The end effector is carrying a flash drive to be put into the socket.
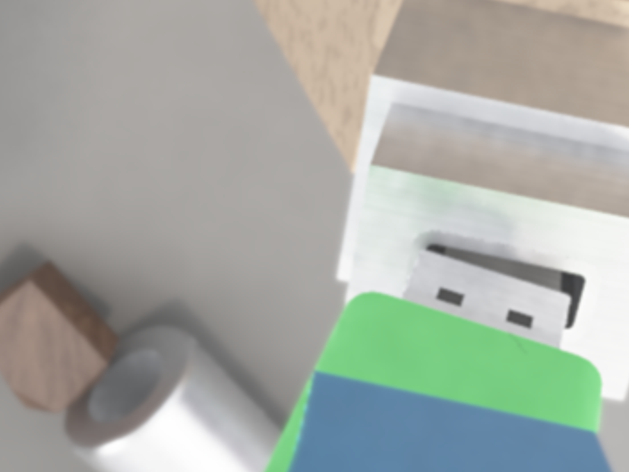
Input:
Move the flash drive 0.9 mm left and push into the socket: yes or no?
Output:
No. That move goes the wrong way. Tilt the flash drive's rear end 5° right, pivoting on its tip. Twist it 4° counterclockwise, as seen from its rear end. Move the flash drive 0.9 mm right. Then guide it straight in.

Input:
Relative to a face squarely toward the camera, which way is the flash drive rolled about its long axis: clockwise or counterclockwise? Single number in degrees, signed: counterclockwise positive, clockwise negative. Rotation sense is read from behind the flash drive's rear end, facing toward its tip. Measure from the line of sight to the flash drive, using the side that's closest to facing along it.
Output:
-1

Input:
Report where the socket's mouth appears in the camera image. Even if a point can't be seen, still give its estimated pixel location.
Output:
[500, 286]

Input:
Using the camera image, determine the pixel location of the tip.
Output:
[488, 295]

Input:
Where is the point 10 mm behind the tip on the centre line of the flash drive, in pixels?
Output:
[467, 364]

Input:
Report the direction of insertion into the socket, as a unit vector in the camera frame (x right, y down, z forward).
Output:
[0.09, -0.45, 0.89]

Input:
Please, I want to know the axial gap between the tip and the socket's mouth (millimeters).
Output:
1.6 mm

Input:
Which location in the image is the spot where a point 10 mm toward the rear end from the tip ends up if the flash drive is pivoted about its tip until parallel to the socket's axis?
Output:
[479, 366]

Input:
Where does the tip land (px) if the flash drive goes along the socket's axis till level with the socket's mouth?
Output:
[489, 284]

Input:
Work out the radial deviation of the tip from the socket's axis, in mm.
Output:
0.9 mm
